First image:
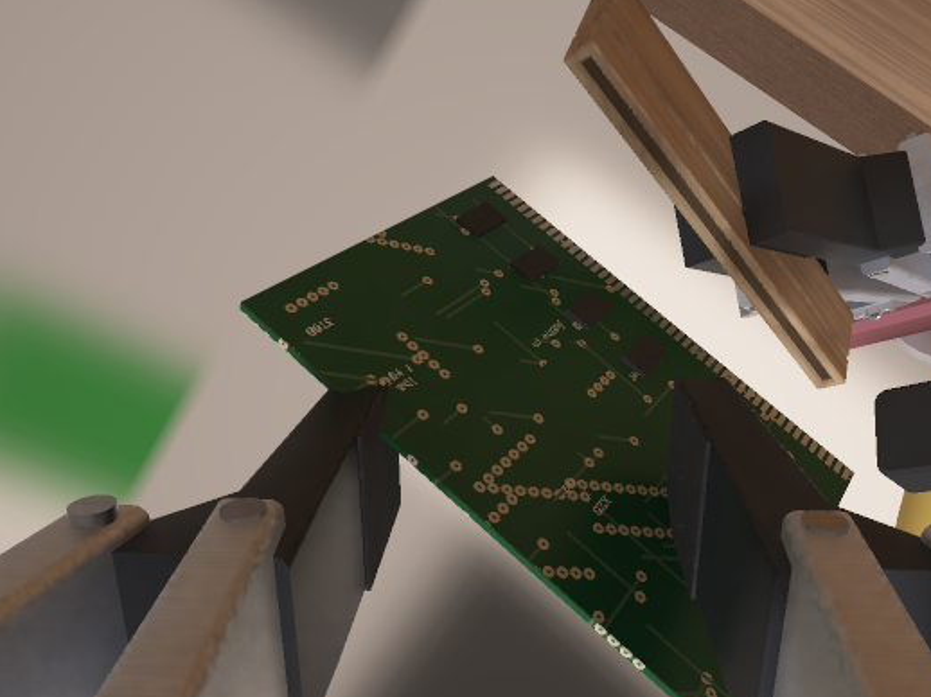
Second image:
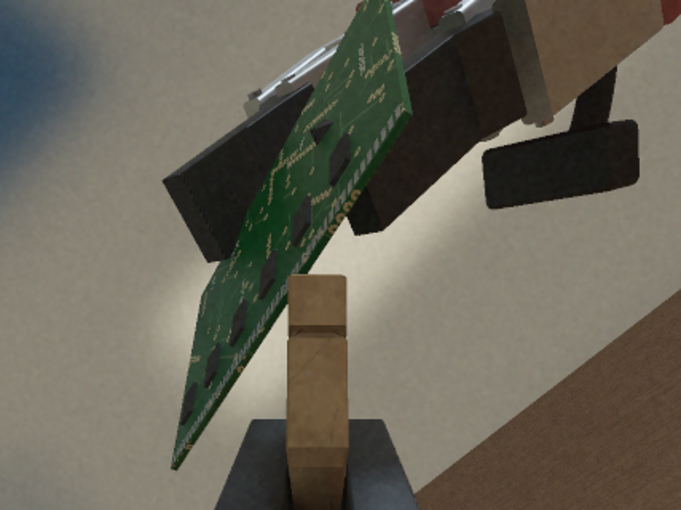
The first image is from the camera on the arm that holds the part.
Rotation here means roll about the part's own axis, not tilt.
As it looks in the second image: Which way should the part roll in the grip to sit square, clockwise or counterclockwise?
Clockwise
